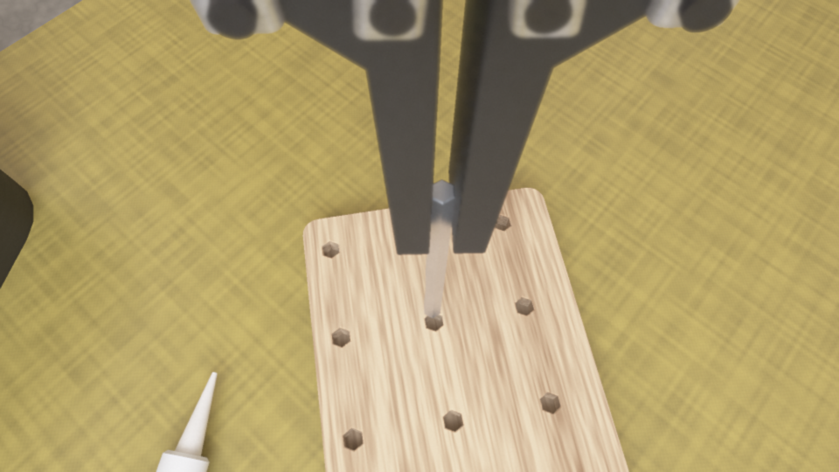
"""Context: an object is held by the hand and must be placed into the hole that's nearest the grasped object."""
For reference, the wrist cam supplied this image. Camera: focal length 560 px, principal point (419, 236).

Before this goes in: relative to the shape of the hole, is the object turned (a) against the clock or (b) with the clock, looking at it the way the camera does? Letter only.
b
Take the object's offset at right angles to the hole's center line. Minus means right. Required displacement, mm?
-1 mm
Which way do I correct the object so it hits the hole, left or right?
right
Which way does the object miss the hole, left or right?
left
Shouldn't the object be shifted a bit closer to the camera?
Yes
